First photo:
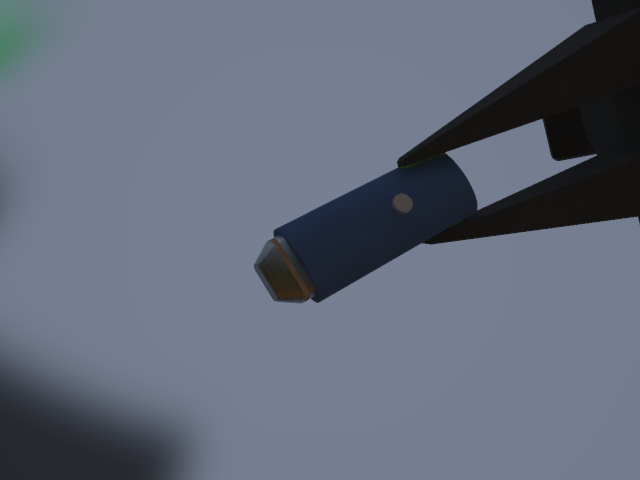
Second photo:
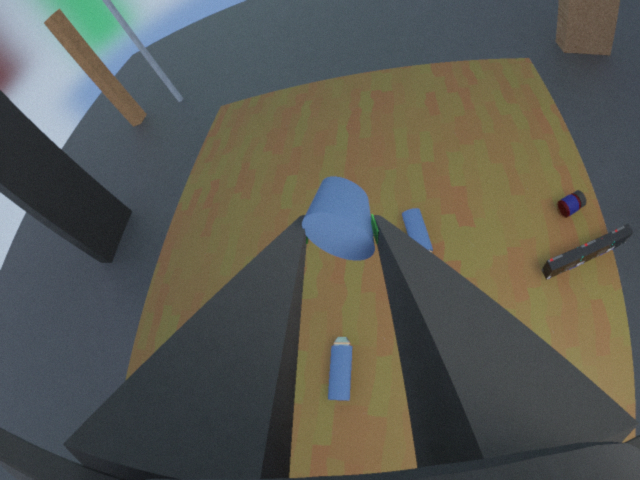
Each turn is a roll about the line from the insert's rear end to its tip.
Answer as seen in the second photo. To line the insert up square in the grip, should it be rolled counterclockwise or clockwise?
counterclockwise
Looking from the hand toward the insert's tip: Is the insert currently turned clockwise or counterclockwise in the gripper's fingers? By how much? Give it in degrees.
clockwise, 26°
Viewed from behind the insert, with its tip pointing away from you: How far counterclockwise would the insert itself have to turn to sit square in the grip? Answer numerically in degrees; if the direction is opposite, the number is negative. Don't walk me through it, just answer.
26
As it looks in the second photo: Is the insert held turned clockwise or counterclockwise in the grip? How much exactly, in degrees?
clockwise, 26°
